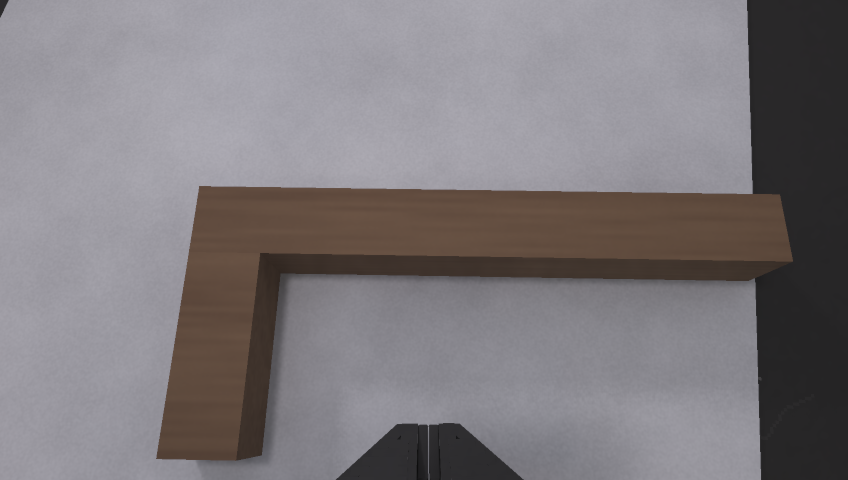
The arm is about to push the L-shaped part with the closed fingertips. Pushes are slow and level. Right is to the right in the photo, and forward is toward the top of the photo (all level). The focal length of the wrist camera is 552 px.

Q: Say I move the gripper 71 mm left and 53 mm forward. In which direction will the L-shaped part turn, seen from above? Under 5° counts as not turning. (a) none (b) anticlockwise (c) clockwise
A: c

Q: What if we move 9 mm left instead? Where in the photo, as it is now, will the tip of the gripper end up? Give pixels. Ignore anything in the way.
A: (386, 432)
